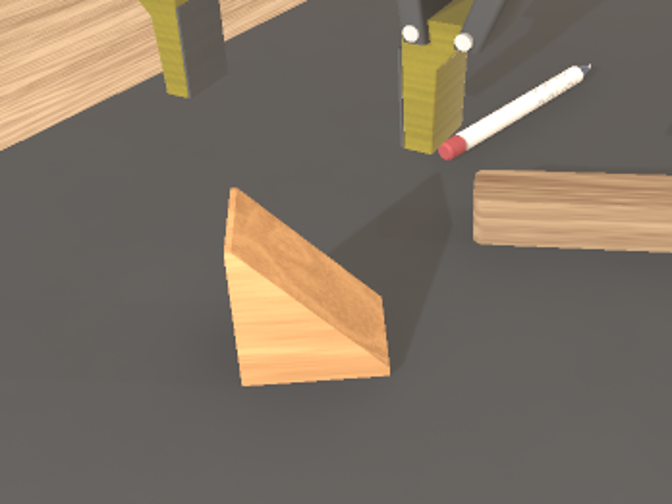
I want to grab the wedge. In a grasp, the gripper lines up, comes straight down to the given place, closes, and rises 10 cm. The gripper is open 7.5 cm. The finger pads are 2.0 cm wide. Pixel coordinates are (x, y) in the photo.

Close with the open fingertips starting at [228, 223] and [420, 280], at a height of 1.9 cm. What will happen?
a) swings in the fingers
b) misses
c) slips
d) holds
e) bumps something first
c
